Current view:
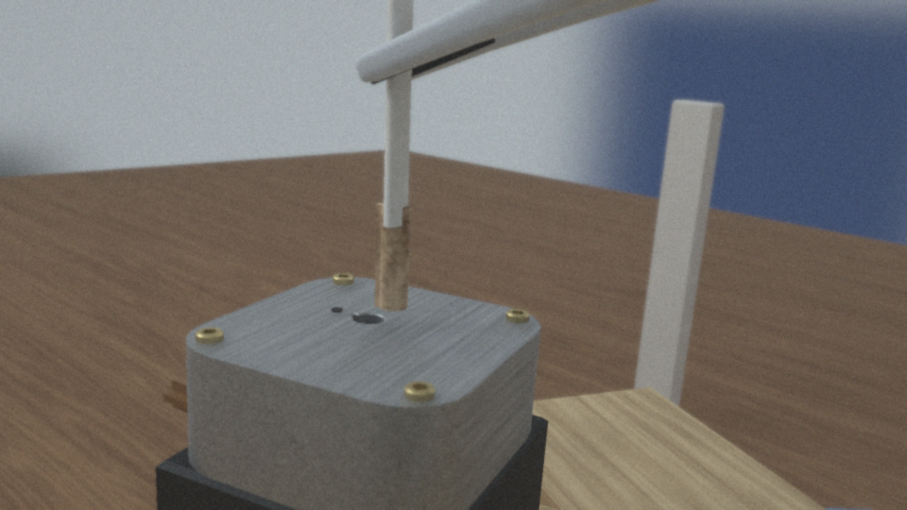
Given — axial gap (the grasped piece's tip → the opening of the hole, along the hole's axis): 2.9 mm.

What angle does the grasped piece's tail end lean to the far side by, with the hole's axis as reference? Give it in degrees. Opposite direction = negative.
2

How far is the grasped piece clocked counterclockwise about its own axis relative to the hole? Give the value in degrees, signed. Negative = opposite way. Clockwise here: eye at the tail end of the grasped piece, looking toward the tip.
14

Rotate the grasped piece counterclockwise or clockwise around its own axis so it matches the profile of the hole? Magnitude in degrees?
clockwise, 14 degrees

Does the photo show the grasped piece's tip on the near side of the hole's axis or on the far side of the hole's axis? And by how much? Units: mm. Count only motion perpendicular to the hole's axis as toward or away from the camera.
near side, 2 mm

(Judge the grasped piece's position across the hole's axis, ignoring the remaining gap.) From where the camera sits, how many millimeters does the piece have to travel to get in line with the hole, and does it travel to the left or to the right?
4 mm, to the left

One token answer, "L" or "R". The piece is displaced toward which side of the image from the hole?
R

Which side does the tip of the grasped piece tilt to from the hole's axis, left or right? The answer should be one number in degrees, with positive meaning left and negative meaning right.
-1

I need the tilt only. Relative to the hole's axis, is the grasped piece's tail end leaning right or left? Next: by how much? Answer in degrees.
left, 1 degree
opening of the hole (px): (368, 318)
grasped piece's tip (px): (393, 307)
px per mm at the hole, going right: 5.8
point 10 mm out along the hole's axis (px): (371, 262)
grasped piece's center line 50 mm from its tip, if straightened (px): (408, 2)
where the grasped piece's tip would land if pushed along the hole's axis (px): (392, 323)
